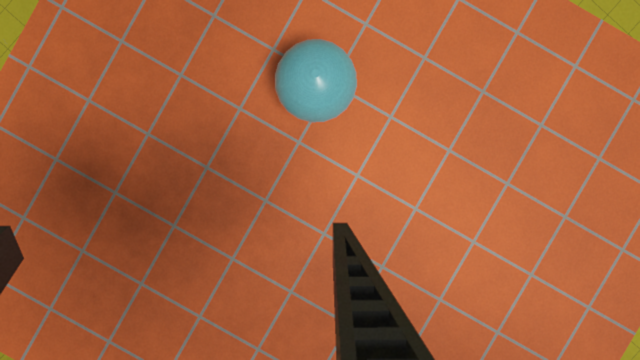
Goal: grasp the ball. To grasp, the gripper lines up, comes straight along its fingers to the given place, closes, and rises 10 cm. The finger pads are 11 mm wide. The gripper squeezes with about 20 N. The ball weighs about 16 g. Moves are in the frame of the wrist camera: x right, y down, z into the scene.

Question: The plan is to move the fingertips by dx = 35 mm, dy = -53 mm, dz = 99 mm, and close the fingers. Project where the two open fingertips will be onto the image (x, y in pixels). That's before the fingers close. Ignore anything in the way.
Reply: (230, 97) and (402, 96)

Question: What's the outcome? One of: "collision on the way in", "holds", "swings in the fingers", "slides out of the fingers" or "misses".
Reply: holds
